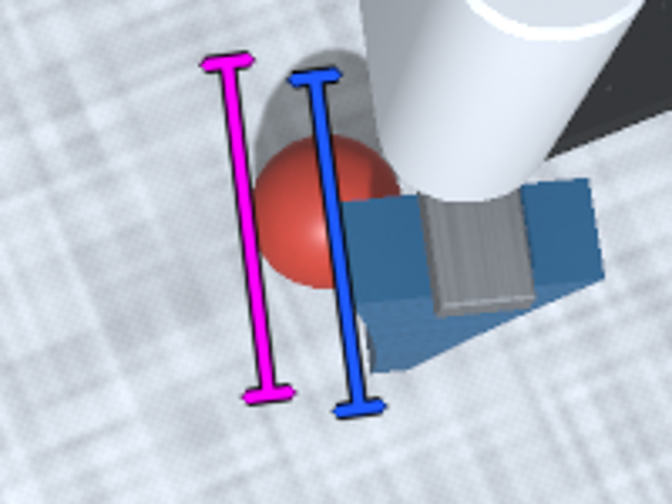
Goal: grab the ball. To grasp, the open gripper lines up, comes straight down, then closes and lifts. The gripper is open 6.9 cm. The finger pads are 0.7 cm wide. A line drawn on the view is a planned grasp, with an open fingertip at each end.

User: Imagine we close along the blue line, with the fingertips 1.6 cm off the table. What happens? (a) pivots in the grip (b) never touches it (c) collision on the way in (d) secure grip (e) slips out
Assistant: d
